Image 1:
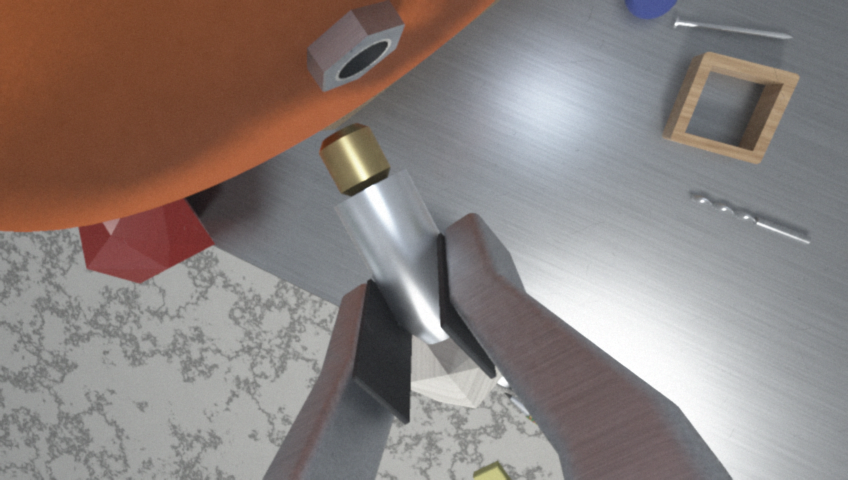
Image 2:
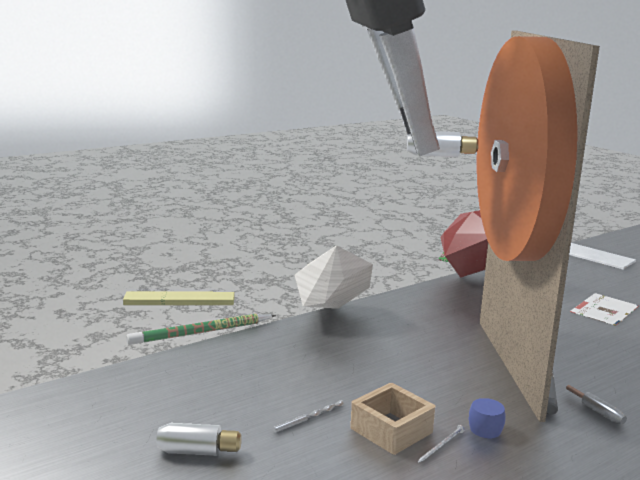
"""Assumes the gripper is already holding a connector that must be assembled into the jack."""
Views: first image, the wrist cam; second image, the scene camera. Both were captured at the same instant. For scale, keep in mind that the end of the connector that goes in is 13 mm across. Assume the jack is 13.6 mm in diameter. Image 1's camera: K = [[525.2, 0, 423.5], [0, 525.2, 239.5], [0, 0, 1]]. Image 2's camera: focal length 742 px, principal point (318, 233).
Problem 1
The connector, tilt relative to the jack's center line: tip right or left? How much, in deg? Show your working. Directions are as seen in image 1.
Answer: Tip at (340, 132)
30 mm back along its center line: (402, 248)
If it were straight, that would be at (415, 242)
The difference has a component of 14.4 px left
At about 4.32 px/mm, that's 14.4 / 4.32 = 3.3 mm
Its tail end leans asin(3.3 / 30) = 6° that way, so its tip points right
Answer: 6 degrees right
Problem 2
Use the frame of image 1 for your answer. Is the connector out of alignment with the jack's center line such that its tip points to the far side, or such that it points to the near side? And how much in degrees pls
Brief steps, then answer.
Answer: If it were straight, the connector would be seen about 80° from end-on
It's seen about 83° from end-on
Its tail end leans 83 - 80 = 3° to the far side, so its tip points to the near side
Answer: 3 degrees to the near side
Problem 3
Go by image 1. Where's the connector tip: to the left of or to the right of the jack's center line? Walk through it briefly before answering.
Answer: Tip at (340, 132), jack at (363, 60)
Gap along the axis ≈ 10.5 mm
Pushed straight in, it lands at (313, 93)
Its miss has a component of 60.1 px left
Scale that way ≈ 4.46 px/mm
Offset = 60.1 / 4.46 = 13.5 mm
Answer: Left
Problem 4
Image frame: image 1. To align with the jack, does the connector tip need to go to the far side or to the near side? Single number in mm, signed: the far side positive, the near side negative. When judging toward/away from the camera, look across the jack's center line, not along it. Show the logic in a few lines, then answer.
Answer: Image 1: tip at (340, 132), jack at (363, 60)
Image 2: tip at (477, 145), jack at (495, 155)
Let g be the gap along the axis, d the offset away from image 1's camera, and s the offset to the right in image 1
s ≈ -13.5 mm
In image 1 it looks 9.6 mm out along the axis: 0.97 g + 0.25 d + 0.01 s = 9.6
In image 2 it looks -7.6 mm across the axis (down is positive): 0.88 d + 0.47 s = -7.6
Solving: g = 10.4 mm, d = -1.4 mm
Answer: 1.4
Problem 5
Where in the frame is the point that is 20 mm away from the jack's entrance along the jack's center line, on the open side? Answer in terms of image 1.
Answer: (413, 134)
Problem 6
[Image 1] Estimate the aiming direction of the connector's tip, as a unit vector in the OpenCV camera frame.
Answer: [-0.47, -0.88, -0.12]
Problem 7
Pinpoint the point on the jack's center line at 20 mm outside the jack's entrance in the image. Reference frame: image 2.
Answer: (468, 155)
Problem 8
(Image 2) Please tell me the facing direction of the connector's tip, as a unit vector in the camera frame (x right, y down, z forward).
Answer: [1.00, 0.04, -0.05]
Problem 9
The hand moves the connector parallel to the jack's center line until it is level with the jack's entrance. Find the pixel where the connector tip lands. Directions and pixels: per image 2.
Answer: (491, 145)
